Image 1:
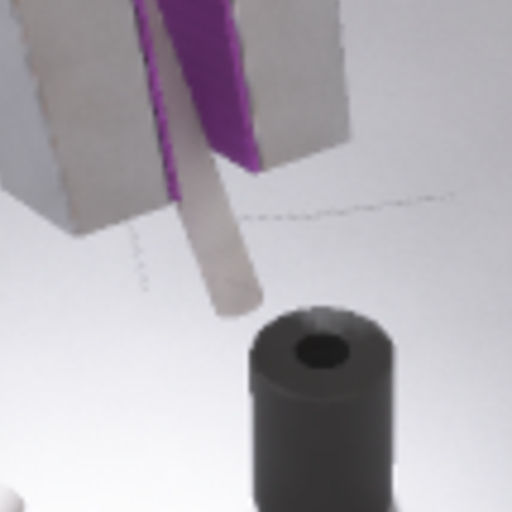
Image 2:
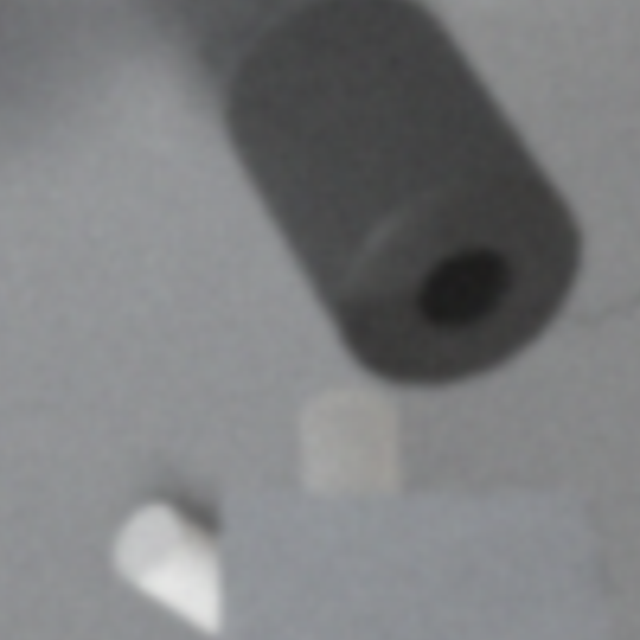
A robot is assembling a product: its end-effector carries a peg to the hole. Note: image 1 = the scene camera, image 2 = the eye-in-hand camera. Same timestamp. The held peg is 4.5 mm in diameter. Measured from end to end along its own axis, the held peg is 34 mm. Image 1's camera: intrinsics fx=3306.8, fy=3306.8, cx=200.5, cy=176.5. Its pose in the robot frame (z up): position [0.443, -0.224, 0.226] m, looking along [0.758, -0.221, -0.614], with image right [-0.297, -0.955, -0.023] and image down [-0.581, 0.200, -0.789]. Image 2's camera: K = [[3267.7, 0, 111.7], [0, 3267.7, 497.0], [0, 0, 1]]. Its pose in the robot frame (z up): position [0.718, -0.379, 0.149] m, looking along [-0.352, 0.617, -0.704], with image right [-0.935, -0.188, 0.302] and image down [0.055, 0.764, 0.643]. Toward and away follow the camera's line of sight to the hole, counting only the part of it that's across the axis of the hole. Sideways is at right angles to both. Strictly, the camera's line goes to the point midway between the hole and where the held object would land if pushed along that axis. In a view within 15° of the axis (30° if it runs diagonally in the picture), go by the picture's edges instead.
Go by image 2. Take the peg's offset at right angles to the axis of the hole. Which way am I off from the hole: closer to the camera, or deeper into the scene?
Deeper into the scene.
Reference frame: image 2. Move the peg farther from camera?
No
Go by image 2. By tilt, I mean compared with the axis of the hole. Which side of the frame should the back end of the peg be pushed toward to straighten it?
Right
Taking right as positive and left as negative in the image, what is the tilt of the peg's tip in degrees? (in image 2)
20°
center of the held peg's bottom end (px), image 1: (239, 304)
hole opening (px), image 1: (322, 350)
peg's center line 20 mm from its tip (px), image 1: (166, 106)
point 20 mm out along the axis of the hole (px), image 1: (322, 167)
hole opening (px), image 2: (464, 289)
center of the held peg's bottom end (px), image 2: (348, 418)
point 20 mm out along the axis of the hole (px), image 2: (638, 565)
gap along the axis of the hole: 2.4 mm
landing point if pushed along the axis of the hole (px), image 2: (330, 387)
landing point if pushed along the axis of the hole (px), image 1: (240, 325)
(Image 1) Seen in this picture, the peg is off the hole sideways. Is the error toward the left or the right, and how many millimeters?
Toward the left, 7.1 mm
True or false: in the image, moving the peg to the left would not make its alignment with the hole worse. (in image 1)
False
